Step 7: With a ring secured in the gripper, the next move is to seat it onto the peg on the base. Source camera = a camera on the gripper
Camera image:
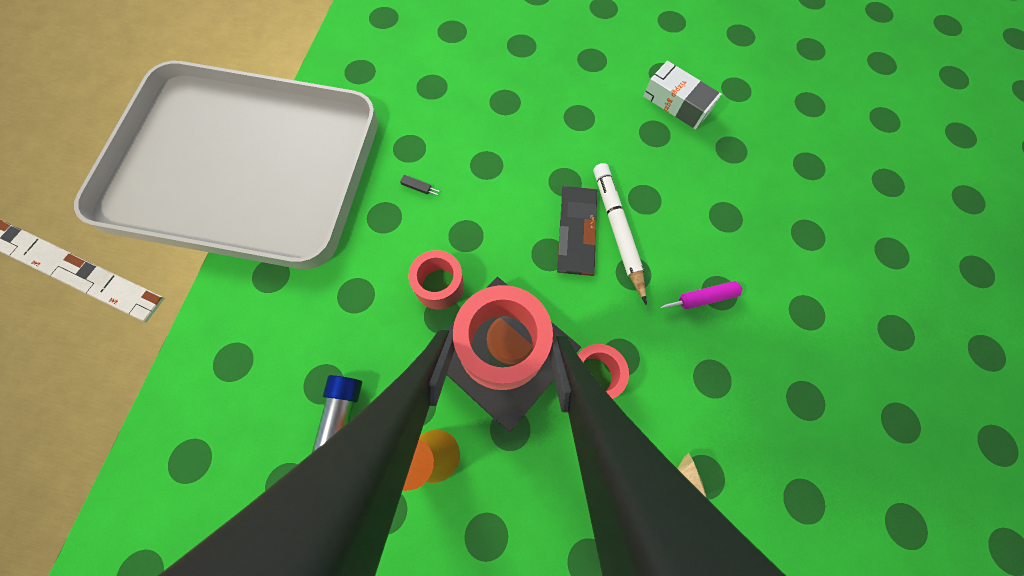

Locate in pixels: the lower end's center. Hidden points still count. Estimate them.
(502, 345)

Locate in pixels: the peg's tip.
(512, 338)

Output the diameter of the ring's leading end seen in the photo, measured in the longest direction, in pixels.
87

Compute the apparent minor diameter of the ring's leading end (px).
86

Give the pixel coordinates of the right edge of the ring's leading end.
(545, 345)

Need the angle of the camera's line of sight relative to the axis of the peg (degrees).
12

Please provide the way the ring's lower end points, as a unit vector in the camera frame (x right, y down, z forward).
[-0.03, 0.32, 0.95]

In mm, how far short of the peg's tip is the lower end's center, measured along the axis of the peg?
Hard to tell from nearly end-on: about 10 to 29 mm. A look from the side would help.

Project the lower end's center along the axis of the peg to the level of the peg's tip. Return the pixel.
(501, 355)

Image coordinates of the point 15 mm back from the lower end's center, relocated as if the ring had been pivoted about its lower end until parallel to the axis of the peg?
(502, 336)

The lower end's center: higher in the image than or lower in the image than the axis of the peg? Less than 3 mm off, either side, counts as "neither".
lower

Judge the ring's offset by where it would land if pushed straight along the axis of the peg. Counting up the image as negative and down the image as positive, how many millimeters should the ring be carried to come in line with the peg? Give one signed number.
-7.0 mm

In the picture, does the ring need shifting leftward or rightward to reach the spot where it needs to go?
It needs shifting rightward.

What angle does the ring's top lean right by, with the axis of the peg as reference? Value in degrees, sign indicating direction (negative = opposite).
0
